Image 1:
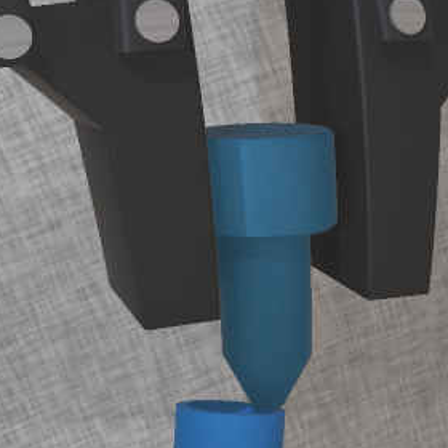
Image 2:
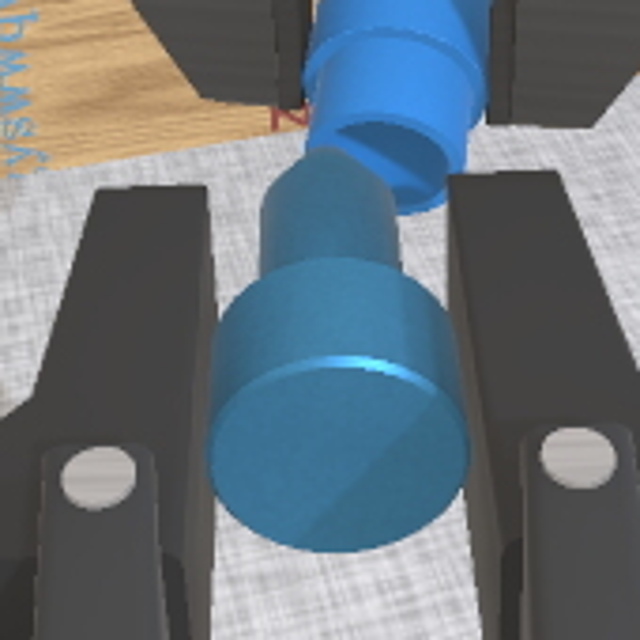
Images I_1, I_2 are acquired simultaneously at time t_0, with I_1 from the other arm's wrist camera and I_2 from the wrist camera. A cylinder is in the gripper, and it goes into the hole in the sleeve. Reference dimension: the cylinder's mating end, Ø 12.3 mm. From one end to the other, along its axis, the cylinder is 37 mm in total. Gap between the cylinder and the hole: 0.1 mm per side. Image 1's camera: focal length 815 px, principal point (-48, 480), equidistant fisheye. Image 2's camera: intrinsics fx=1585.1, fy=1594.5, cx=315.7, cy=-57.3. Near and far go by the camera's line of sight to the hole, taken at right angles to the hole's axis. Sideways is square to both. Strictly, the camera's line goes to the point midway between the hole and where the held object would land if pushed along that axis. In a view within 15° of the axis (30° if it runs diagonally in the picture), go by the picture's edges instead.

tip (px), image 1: (267, 401)
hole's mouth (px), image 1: (230, 407)
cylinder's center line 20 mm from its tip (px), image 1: (263, 259)
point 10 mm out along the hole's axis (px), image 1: (233, 333)
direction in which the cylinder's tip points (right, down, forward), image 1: [0.17, 0.87, 0.47]
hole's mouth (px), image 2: (383, 165)
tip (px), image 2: (326, 166)
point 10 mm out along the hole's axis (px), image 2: (371, 254)
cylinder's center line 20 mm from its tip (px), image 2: (332, 310)
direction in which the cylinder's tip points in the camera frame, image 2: [-0.02, -0.46, 0.89]
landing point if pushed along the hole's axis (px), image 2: (327, 158)
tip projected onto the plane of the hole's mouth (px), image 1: (267, 408)
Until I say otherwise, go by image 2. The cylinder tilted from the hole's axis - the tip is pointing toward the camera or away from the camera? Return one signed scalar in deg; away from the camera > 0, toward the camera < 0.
17
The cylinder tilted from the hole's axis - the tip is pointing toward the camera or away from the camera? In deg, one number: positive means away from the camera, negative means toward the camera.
17
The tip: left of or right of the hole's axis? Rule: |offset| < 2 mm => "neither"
left
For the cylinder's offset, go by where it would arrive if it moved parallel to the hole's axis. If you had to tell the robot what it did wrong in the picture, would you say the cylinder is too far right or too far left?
I'd say it's too far left.
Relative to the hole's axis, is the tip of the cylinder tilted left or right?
left
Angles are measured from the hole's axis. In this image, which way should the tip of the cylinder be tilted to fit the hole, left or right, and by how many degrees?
Right, 8 degrees
